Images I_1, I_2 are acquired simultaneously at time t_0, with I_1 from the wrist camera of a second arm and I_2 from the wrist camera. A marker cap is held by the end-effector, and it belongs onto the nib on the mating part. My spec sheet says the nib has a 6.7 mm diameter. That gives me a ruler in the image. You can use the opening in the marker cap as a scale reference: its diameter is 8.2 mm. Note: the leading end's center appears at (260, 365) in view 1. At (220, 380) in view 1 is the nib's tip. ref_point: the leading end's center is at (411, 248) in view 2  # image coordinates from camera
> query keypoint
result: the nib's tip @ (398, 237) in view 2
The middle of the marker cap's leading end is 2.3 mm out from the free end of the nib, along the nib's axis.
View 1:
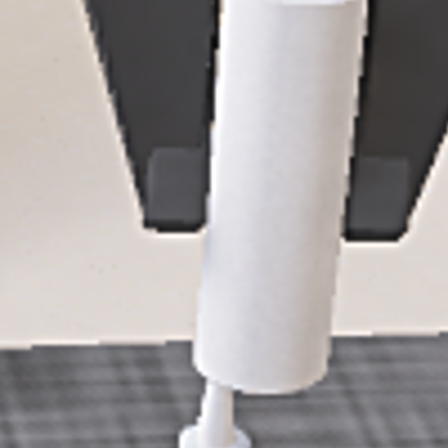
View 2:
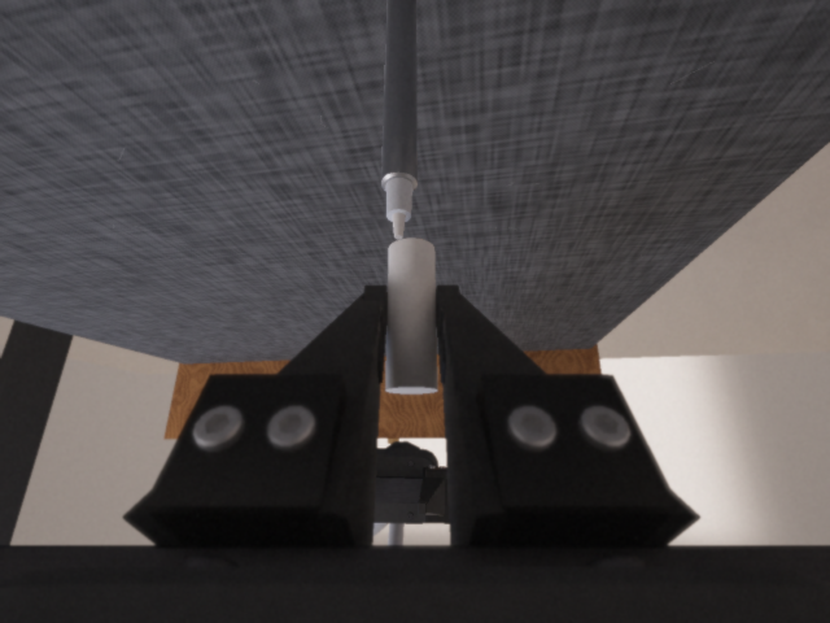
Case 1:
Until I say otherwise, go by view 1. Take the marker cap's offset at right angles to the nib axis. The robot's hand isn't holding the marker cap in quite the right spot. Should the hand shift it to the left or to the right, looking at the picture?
It should shift it to the left.
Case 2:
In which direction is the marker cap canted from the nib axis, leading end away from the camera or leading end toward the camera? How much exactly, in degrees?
0.0°
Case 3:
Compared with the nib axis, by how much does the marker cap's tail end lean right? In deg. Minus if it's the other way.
0.0
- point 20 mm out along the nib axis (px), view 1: (240, 160)
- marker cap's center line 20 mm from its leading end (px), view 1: (282, 142)
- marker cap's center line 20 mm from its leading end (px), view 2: (411, 328)
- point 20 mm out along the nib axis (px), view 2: (397, 316)
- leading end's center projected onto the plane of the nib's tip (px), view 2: (411, 240)
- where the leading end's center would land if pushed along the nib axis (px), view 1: (257, 389)
